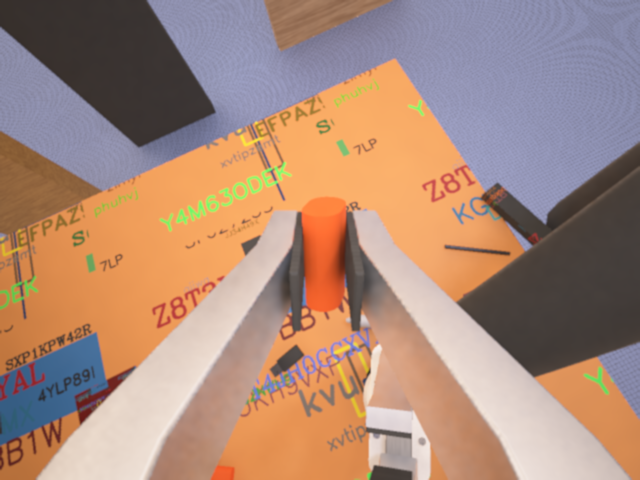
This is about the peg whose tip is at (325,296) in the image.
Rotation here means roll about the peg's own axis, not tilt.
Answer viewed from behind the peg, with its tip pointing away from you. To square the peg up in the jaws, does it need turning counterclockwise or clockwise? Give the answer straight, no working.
counterclockwise
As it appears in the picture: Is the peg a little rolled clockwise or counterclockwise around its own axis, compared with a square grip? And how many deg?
18° clockwise
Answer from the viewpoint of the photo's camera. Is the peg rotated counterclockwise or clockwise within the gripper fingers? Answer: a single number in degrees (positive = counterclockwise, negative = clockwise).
-18
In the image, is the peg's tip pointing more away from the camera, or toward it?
away
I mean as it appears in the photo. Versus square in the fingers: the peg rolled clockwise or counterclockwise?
clockwise
